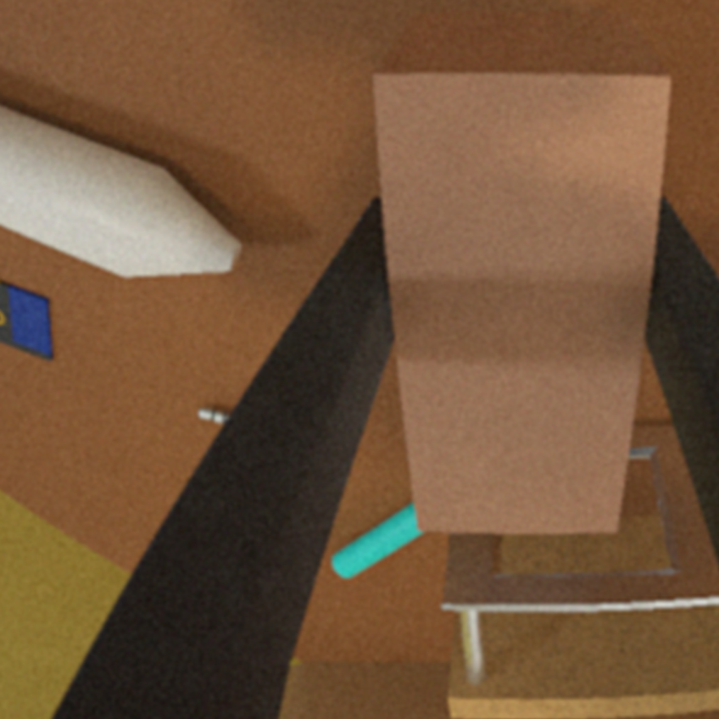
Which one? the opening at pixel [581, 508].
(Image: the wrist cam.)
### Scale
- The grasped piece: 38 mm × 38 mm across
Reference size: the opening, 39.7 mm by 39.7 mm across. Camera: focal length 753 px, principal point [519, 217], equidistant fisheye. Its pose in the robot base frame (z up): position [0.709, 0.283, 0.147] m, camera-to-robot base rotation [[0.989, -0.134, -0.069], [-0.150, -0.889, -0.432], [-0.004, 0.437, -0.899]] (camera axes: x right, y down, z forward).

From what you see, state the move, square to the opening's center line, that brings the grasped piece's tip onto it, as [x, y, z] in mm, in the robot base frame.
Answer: [15.7, -2.4, -14.0]
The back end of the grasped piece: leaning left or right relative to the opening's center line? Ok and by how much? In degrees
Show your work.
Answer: Tip at [517, 463]
50 mm back along its center line: [519, 258]
If it were straight, that would be at [517, 254]
The difference has a component of 3.1 px right
At about 5.82 px/mm, that's 3.1 / 5.82 = 0.5 mm
Its back end leans asin(0.5 / 50) = 1° that way, so its tip points left
=> 1° right
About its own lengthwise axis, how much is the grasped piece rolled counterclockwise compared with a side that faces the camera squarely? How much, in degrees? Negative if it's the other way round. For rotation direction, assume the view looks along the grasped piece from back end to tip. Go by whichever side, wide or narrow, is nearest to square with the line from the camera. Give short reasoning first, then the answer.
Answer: Across its tip, its midline runs from [426, 461] to [608, 462]
Square to the camera, that would run from [426, 461] to [608, 463]
So it's rolled about 0°
=> 0
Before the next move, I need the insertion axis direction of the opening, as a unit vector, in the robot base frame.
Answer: [-0.15, -0.99, 0.00]
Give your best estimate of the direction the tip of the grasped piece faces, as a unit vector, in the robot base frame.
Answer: [-0.16, -0.99, -0.03]
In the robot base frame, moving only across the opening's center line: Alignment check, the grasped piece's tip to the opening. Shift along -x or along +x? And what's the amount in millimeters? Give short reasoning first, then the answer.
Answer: Move right ≈ 15.0 mm, along [0.99, -0.15, 0.06]
Move farther from the camera ≈ 14.9 mm, along [0.06, -0.01, -1.00]
x: 15.0 × 0.99 + 14.9 × 0.06 = 15.7 mm
=> 15.7 mm +x
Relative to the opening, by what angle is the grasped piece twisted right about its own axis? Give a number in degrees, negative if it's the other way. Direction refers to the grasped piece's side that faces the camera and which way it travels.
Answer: 0
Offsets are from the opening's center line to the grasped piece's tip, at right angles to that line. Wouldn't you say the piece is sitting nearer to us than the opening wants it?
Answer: Yes
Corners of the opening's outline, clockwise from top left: [503, 454], [650, 452], [671, 566], [500, 570]
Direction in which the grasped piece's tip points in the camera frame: [-0.01, 0.89, 0.46]
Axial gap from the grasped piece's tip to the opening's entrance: 30.1 mm
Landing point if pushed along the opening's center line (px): [517, 551]
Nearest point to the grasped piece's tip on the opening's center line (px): [588, 419]
